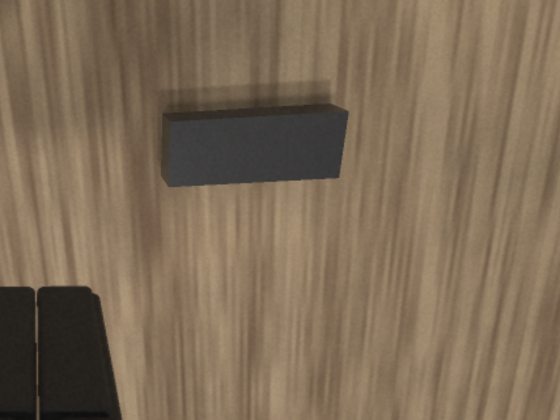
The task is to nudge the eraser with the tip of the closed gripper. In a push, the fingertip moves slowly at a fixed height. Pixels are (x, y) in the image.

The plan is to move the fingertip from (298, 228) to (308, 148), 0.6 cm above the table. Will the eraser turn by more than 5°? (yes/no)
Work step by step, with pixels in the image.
In the image, it goes mostly up.
The center of mass is at (249, 145).
The push's line passes right of the center of mass.
Pushing up, right of the center of mass, turns it counterclockwise.
Answer: yes
